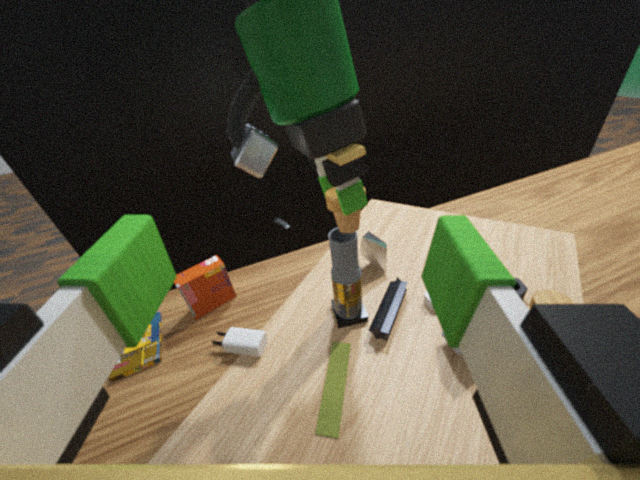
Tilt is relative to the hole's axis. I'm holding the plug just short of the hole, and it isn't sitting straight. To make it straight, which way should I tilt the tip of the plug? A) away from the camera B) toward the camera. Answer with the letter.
A
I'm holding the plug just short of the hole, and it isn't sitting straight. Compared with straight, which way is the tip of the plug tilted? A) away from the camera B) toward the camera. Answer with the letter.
B
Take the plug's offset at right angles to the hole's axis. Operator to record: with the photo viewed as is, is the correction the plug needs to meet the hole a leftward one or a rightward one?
Leftward
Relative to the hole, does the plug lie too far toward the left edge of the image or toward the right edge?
It lies too far toward the right edge.
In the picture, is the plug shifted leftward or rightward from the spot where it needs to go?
It's shifted rightward.
